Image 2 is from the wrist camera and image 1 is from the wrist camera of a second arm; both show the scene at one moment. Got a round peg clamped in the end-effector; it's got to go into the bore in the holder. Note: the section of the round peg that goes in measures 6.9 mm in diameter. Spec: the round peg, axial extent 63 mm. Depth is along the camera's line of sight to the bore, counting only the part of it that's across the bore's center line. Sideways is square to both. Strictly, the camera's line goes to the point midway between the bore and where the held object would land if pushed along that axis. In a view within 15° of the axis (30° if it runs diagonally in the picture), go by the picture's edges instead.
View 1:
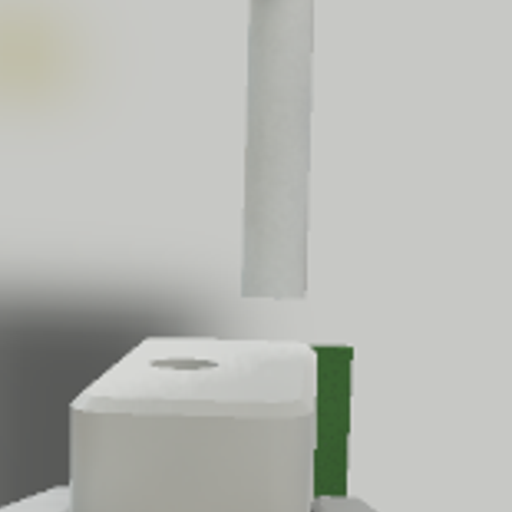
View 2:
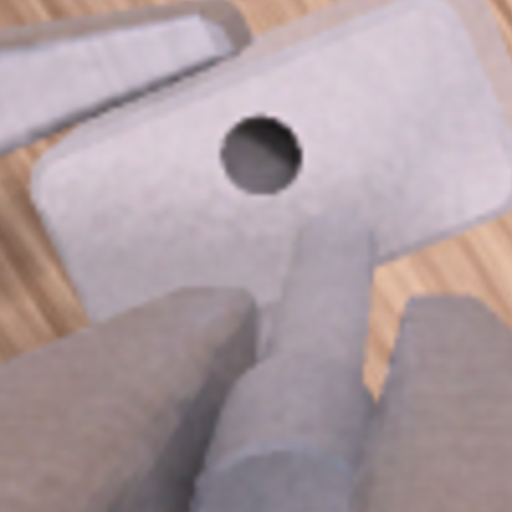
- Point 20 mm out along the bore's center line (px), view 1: (187,169)

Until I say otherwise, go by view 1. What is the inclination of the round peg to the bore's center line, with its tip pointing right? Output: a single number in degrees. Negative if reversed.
-0.2
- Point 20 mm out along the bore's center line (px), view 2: (217,213)

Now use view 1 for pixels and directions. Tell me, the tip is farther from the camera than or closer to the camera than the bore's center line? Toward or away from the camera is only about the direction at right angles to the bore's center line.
Farther

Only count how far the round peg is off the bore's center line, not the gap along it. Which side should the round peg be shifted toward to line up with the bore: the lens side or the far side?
the lens side
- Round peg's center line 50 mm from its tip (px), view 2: (297,445)
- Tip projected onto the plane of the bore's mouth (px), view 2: (345,227)
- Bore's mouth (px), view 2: (261,155)
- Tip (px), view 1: (273,298)
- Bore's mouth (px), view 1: (183,363)
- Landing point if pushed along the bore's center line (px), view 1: (272,360)
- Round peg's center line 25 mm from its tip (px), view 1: (280,62)
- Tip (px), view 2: (335,248)

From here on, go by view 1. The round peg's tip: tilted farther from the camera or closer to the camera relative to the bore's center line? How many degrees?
Closer, 5.7°
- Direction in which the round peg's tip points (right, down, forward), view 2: [-0.05, -0.13, 0.99]

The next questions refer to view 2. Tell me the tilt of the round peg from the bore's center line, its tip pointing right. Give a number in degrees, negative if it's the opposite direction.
-3.1

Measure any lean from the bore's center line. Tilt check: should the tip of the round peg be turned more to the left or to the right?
right

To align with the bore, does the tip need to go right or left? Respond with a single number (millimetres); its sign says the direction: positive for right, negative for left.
-10

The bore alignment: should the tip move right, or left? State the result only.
Left
